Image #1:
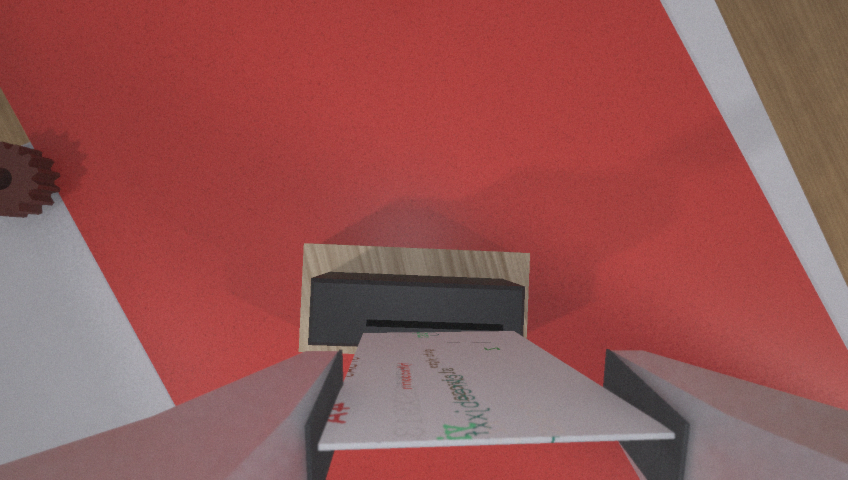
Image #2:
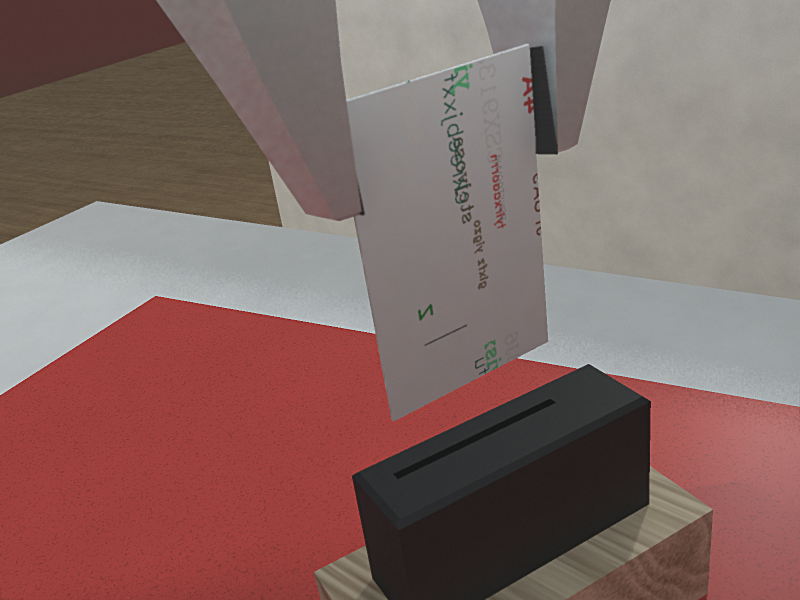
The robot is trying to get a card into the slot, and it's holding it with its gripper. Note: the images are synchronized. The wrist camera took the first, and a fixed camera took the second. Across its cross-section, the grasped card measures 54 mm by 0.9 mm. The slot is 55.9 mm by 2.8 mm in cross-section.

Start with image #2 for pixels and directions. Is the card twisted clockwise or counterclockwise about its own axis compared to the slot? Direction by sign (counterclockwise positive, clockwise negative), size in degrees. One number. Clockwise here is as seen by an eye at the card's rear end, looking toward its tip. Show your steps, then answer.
Across its tip, its midline runs from (397, 419) to (543, 343)
Matched to the slot, that would run from (394, 417) to (546, 344)
So it's rolled about 2° counterclockwise
Answer: 2
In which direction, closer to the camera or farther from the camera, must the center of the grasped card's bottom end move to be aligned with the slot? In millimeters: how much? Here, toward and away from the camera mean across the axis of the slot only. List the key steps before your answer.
Tip at (473, 379), slot at (477, 436)
Gap along the axis ≈ 20.7 mm
Pushed straight in, it lands at (480, 438)
Its miss has a component of 2.2 px closer to the camera
Scale that way ≈ 2.13 px/mm
Offset = 2.2 / 2.13 = 1.0 mm
Answer: 1.0 mm farther
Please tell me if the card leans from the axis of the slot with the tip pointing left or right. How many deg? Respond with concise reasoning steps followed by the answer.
Tip at (473, 379)
50 mm back along its center line: (454, 216)
If it were straight, that would be at (456, 213)
The difference has a component of 2.7 px left
At about 4.01 px/mm, that's 2.7 / 4.01 = 0.7 mm
Its rear end leans asin(0.7 / 50) = 1° that way, so its tip points right
Answer: 1 deg right
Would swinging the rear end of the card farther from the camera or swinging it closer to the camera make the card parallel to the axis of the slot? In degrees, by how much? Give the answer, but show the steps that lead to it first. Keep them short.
If it were straight, the card would be seen about 56° from end-on
It's seen about 54° from end-on
Its rear end leans 56 - 54 = 2° closer to the camera, so its tip points farther from the camera
Answer: 2 deg farther
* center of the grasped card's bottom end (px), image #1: (439, 333)
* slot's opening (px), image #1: (435, 325)
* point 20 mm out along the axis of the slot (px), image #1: (439, 336)
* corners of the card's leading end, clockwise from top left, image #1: (367, 332), (510, 330), (510, 333), (367, 335)
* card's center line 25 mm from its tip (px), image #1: (448, 349)
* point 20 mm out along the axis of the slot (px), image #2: (471, 379)
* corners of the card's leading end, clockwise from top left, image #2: (396, 418), (542, 342), (544, 344), (397, 419)
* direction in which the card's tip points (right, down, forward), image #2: [0.14, 0.86, 0.49]
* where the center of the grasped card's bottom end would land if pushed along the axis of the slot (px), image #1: (435, 322)
